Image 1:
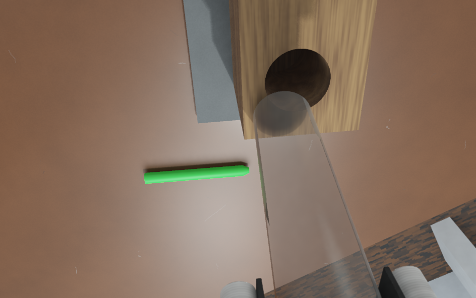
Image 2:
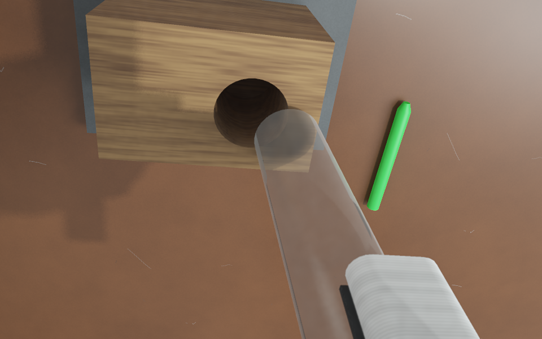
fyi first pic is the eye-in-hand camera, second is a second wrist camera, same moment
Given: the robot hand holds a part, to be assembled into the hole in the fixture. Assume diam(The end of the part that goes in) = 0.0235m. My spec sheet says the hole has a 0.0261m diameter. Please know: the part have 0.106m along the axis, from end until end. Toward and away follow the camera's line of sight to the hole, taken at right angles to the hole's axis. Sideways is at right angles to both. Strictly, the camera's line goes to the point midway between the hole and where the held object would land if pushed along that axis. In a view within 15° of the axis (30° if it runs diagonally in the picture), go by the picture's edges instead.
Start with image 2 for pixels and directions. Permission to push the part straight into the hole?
Not yet. Swing the part's back end 4° left and 4° toward the camera, pivoting on its tip. Move the part 10.7 mm left and 10.1 mm toward the camera. Then push it straight in.
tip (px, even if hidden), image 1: (281, 116)
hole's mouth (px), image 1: (297, 81)
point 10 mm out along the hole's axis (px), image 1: (303, 91)
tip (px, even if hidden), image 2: (286, 137)
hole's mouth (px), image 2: (251, 114)
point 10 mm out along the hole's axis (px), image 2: (252, 127)
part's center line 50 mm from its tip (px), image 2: (323, 236)
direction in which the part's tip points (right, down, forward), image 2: [-0.16, -0.57, 0.80]
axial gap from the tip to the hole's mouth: 2.5 mm
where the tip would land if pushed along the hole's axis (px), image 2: (285, 134)
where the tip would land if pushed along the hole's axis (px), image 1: (280, 113)

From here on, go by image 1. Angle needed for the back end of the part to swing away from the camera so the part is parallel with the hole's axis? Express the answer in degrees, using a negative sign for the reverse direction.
-3

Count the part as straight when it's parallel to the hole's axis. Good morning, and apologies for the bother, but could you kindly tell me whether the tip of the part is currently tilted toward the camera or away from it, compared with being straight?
Toward

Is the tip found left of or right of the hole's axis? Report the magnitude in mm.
left, 11.5 mm

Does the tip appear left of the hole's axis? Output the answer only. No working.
yes
